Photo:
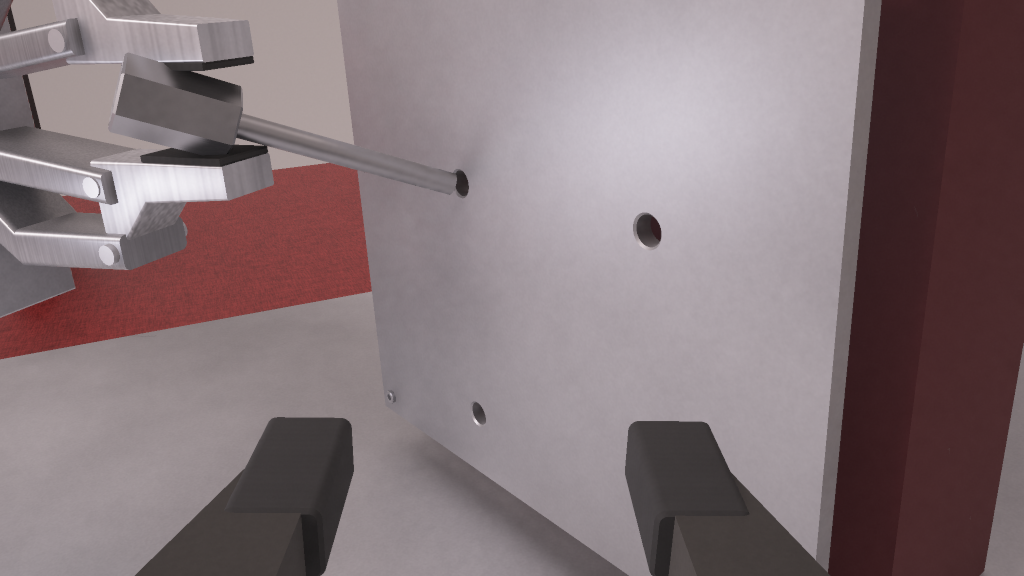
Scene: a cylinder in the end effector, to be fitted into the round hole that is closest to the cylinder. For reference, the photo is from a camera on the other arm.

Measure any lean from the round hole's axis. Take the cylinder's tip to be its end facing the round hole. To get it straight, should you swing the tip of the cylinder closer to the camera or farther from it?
farther
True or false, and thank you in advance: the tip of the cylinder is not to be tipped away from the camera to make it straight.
False
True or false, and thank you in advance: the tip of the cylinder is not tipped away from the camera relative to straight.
True
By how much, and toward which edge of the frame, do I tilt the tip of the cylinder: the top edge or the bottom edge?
25° toward the top edge
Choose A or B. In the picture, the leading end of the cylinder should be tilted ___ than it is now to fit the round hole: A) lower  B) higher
B
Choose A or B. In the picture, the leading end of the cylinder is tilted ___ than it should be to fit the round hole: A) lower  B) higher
A
